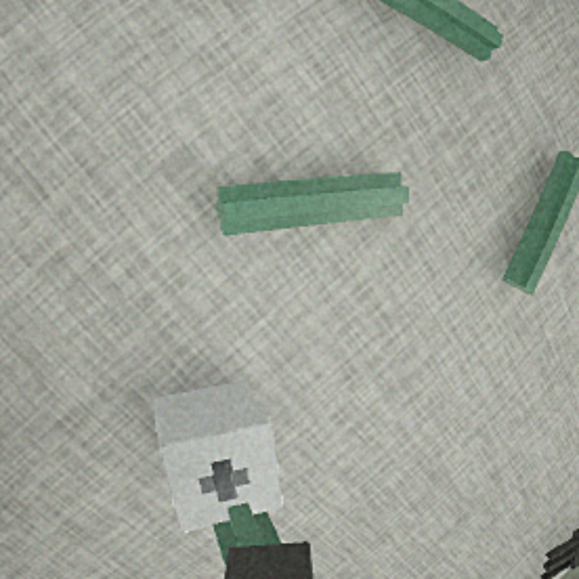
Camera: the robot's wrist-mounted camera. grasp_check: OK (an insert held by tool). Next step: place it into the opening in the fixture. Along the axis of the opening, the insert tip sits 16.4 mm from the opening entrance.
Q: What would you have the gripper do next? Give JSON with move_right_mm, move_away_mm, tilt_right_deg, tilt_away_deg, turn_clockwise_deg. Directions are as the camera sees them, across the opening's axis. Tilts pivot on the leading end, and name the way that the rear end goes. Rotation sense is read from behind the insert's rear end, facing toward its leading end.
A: {"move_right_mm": 0.0, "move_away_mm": 0.0, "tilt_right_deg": 0, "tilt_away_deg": 0, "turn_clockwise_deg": 0}
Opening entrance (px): (224, 481)
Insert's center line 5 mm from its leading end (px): (247, 541)
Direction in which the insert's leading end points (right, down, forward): [-0.28, -0.19, 0.94]
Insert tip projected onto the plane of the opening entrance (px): (224, 481)
